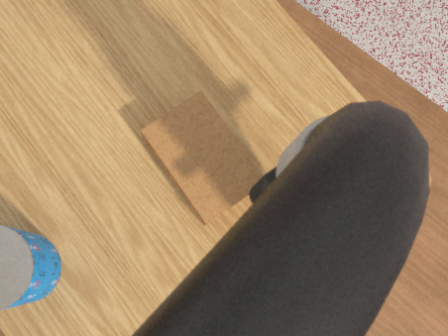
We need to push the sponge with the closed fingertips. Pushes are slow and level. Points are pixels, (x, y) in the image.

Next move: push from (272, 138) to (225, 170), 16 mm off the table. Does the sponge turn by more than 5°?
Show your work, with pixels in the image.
In the image, it goes mostly left.
The center of mass is at (202, 158).
The push's line passes below the center of mass.
Pushing left, below the center of mass, turns it clockwise.
Answer: Yes
